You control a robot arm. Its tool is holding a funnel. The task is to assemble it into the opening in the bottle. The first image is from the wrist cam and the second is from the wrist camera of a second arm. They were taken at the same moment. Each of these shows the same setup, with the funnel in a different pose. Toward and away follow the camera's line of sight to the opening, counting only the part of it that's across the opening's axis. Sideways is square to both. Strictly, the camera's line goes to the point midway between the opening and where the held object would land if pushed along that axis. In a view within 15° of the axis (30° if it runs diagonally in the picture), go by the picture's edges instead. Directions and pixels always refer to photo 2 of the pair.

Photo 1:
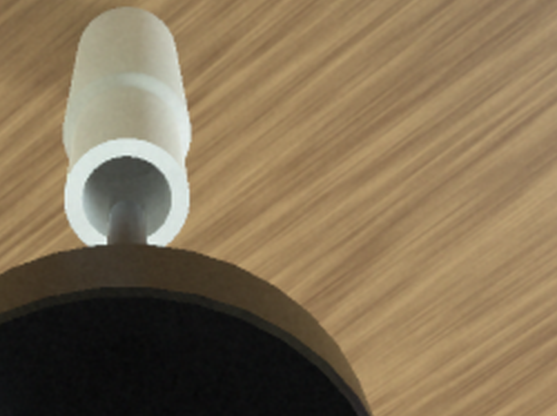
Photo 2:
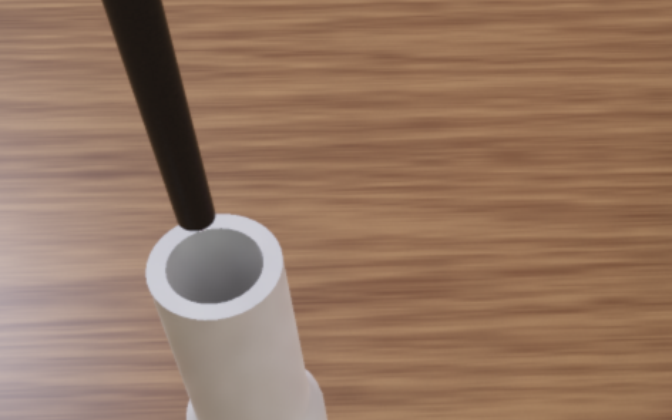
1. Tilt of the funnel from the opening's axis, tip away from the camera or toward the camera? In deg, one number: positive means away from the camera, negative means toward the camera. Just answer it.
0
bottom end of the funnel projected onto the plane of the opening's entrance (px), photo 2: (210, 268)

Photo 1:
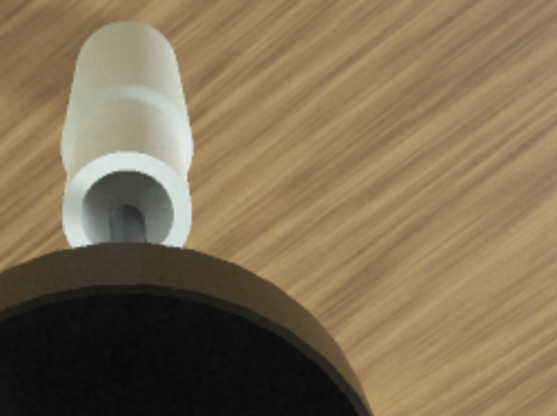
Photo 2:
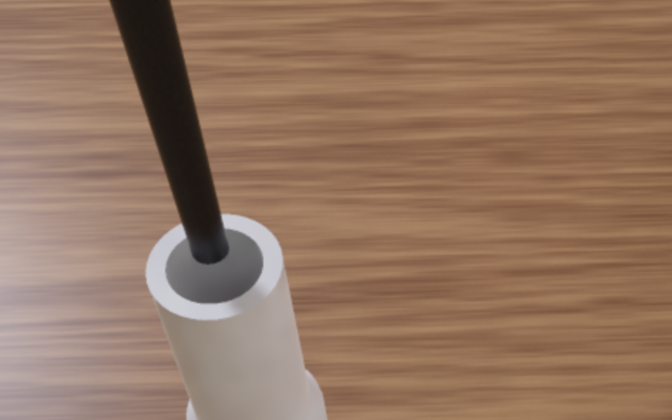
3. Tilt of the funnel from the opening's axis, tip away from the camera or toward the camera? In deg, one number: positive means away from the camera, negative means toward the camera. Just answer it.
0
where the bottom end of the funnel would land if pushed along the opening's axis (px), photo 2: (214, 265)

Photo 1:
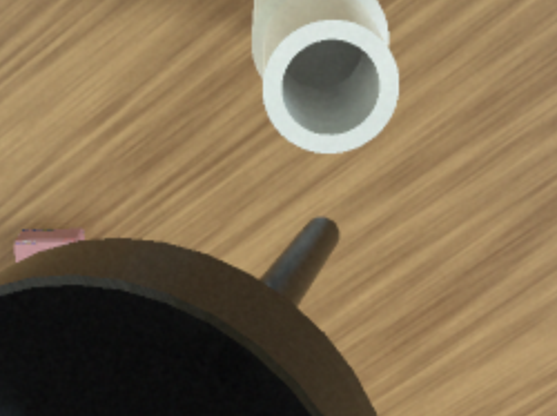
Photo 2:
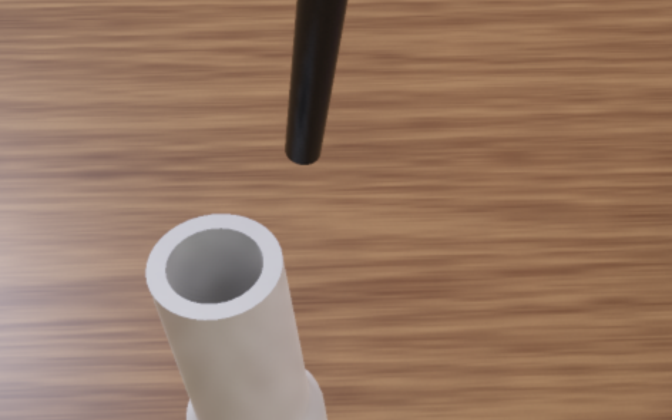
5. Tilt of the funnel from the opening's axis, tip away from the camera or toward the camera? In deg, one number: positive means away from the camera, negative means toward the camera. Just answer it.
+11
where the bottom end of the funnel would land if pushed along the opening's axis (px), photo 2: (308, 185)

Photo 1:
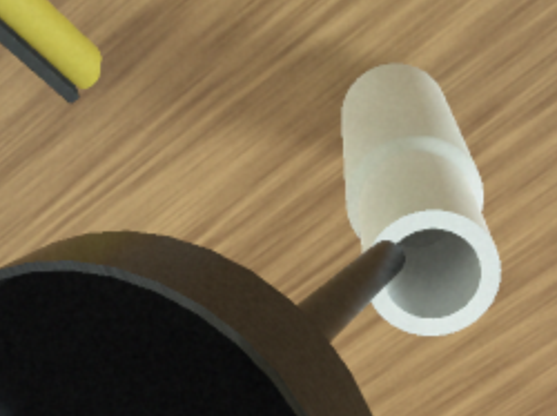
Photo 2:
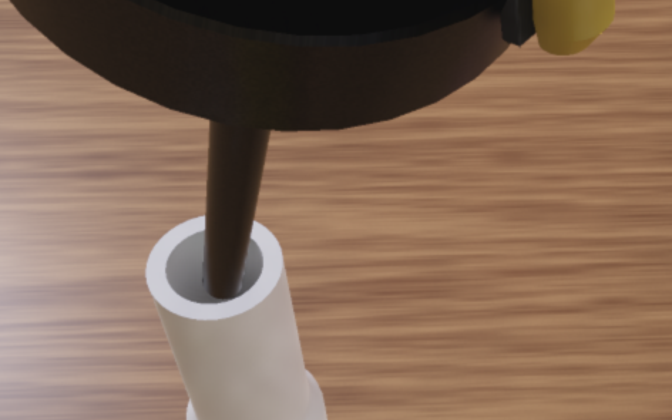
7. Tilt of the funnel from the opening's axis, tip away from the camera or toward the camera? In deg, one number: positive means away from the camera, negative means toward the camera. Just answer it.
+17
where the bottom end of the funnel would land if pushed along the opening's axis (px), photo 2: (229, 307)

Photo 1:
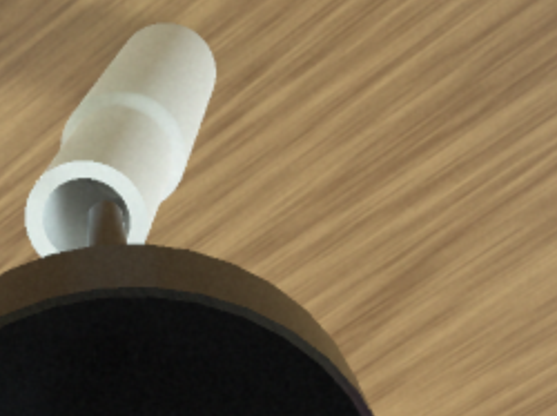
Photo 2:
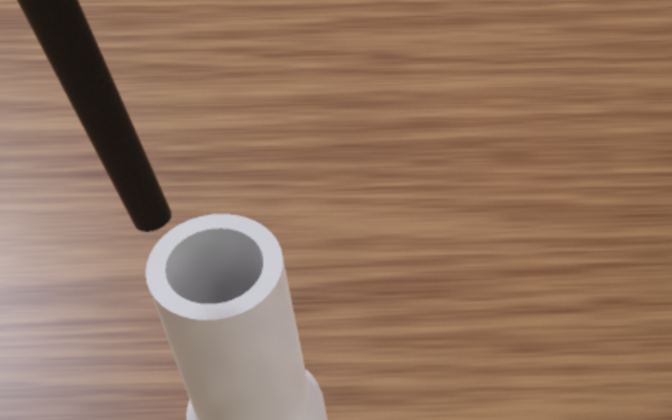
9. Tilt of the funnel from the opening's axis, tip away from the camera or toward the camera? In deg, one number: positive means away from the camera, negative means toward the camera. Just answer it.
-8
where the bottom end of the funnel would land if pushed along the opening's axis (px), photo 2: (169, 268)
